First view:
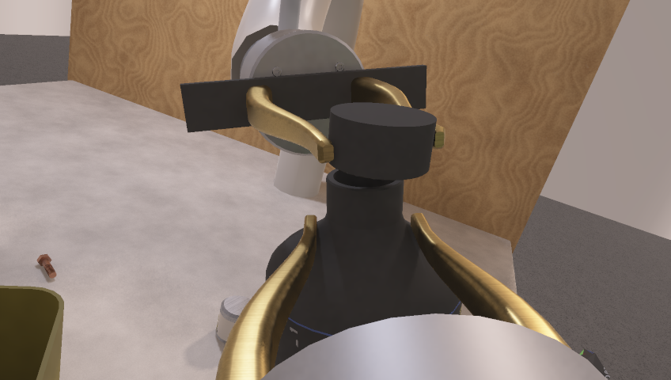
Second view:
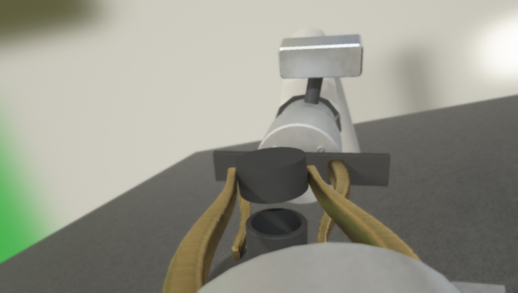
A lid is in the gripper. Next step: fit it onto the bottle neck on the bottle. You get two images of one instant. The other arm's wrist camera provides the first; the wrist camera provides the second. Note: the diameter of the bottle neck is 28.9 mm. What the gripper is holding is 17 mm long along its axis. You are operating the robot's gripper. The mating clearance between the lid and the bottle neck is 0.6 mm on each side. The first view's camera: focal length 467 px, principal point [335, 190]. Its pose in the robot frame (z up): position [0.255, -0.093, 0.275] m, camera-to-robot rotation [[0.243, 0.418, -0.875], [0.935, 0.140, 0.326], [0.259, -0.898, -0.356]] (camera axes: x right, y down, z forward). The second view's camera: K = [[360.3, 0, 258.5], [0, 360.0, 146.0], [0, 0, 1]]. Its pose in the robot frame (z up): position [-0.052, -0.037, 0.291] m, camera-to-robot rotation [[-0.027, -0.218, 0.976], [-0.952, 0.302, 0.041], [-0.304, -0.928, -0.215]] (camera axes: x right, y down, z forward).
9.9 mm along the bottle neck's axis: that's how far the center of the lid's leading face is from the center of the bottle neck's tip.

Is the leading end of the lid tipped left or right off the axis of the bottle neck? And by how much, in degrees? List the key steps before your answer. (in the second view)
Leading end at [274, 189]
10 mm back along its center line: [271, 170]
If it were straight, that would be at [273, 170]
The difference has a component of 1.6 px left
At about 2.05 px/mm, that's 1.6 / 2.05 = 0.8 mm
Its tail end leans asin(0.8 / 10) = 5° that way, so its leading end points right
Answer: 5 degrees right
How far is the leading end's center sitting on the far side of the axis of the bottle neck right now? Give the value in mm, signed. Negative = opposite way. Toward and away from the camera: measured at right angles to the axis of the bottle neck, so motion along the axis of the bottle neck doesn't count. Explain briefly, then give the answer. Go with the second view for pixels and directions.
The second view: leading end at [274, 189], bottle neck at [276, 221]
The first view: leading end at [377, 162], bottle neck at [364, 175]
Let g be the gap along the axis, d the offset away from the second view's camera, and s the offset to the right in the second view
s ≈ -0.5 mm
In the second view it looks 15.8 mm out along the axis: 0.88 g + 0.48 d = 15.8
In the first view it looks 4.5 mm out along the axis: 0.94 g - 0.32 d - 0.08 s = 4.5
Solving: g = 9.8 mm, d = 14.9 mm
Answer: 14.9
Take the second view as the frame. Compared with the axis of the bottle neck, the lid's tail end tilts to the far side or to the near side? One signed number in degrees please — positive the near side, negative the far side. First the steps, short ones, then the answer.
Leading end at [274, 189]
10 mm back along its center line: [271, 170]
If it were straight, that would be at [273, 170]
The difference has a component of 0.2 px to the far side
At about 0.73 px/mm, that's 0.2 / 0.73 = 0.3 mm
Its tail end leans asin(0.3 / 10) = 2° that way, so its leading end points to the near side
Answer: -2
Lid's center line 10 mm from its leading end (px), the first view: [381, 133]
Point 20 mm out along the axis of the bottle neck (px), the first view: [365, 122]
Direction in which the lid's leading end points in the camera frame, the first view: [-0.07, 0.93, 0.37]
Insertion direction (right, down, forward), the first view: [0.01, 0.93, 0.36]
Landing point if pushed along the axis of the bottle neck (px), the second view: [274, 207]
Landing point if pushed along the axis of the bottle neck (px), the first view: [377, 190]
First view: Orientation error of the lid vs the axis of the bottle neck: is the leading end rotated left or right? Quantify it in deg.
5 degrees left
